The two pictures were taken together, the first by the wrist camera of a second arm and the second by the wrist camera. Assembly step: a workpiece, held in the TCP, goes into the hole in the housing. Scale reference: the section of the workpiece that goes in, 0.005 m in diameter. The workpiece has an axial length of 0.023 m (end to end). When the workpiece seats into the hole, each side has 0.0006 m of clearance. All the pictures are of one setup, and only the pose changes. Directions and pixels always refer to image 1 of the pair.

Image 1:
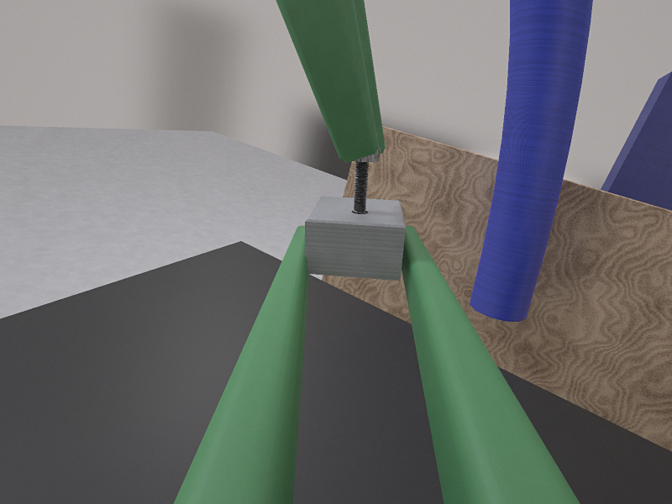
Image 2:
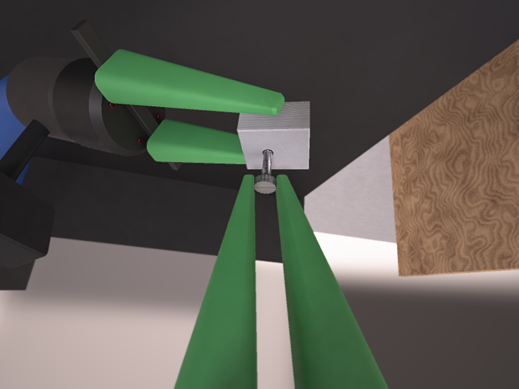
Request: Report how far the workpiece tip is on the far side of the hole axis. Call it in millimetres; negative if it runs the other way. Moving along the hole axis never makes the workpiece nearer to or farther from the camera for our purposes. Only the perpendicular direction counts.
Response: 0.1
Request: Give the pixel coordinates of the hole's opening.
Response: x=360, y=211
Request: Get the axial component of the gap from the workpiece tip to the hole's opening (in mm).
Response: 0.2 mm

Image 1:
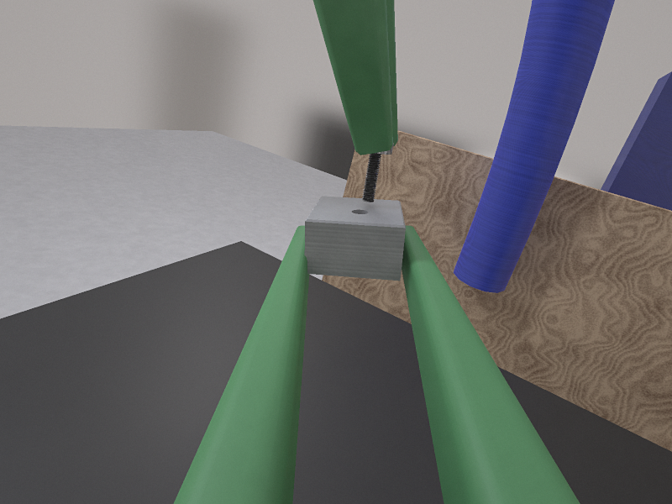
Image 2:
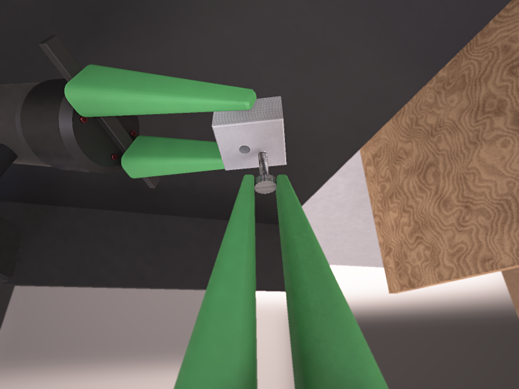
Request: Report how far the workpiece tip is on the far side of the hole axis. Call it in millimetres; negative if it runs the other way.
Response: 9.7
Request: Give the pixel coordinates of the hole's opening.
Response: x=360, y=211
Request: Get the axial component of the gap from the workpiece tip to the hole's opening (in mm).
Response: 2.0 mm
